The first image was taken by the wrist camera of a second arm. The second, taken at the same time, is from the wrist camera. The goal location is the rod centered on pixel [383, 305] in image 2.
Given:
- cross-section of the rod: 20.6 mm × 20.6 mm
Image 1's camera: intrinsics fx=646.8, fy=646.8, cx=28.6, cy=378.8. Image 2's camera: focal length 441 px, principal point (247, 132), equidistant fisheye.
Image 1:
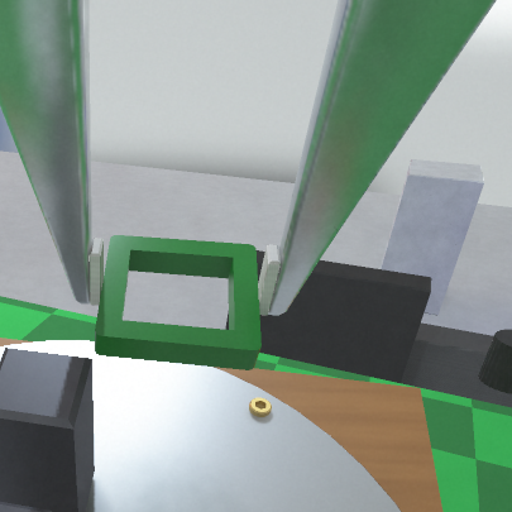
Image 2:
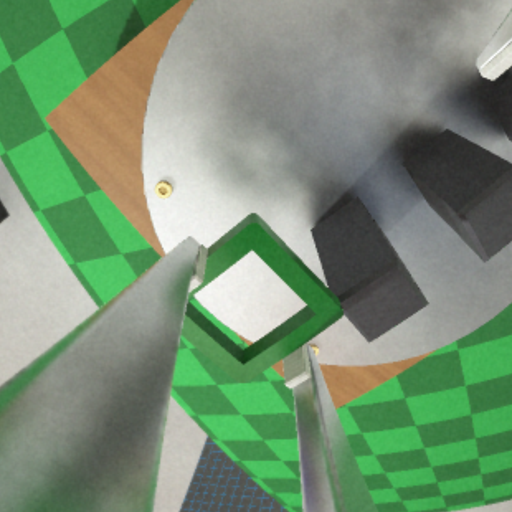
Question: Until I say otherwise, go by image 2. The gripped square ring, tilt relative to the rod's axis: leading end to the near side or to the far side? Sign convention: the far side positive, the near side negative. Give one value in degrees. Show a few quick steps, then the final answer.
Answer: If it were straight, the gripped square ring would be seen about 34° from end-on
It's seen about 31° from end-on
Its back end leans 34 - 31 = 3° to the near side, so its leading end points to the far side
Answer: 3
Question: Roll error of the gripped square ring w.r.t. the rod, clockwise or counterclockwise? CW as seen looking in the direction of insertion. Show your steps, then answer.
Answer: Across its leading end, its midline runs from (198, 333) to (300, 258)
Matched to the rod, that would run from (195, 330) to (302, 261)
So it's rolled about 4° counterclockwise
Answer: counterclockwise
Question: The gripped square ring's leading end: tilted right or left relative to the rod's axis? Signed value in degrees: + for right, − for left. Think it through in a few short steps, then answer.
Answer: Leading end at (247, 298)
10 mm back along its center line: (247, 320)
If it were straight, that would be at (247, 322)
The difference has a component of 0.9 px right
At about 4.25 px/mm, that's 0.9 / 4.25 = 0.2 mm
Its back end leans asin(0.2 / 10) = 1° that way, so its leading end points left
Answer: -1
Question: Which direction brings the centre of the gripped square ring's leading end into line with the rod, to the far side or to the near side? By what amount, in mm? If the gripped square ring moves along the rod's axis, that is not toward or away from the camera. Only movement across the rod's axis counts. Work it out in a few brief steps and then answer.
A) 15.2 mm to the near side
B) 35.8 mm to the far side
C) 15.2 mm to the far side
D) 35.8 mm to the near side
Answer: Image 2: leading end at (247, 298), rod at (383, 305)
Image 1: leading end at (175, 308), rod at (36, 381)
Let g be the gap along the axis, d the offset away from image 2's camera, and s the offset to the right in image 2
s ≈ -34.1 mm
In image 2 it looks -15.7 mm out along the axis: 0.64 g + 0.75 d + 0.17 s = -15.7
In image 1 it looks 33.9 mm across the axis (right is positive): -0.75 d - 0.66 s = 33.9
Solving: g = 2.3 mm, d = -15.2 mm
Answer: C
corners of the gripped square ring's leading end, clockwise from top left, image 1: (109, 255), (250, 266), (254, 372), (93, 355)
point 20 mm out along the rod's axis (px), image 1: (29, 313)
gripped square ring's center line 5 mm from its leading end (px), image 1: (178, 292)
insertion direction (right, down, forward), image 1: [0.09, 0.67, 0.73]
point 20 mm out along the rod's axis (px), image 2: (405, 352)
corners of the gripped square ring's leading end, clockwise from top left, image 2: (152, 291), (254, 209), (341, 300), (241, 370)
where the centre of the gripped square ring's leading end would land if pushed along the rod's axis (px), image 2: (247, 293)
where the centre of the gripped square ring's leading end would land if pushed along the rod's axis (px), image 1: (175, 316)
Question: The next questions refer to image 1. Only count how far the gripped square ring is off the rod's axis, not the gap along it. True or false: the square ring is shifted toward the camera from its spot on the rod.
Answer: False
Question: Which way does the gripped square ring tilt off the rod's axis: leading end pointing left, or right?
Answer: left
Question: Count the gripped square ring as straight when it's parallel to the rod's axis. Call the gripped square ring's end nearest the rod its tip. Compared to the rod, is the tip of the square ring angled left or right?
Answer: Left.
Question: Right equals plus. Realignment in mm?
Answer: -30.9 mm
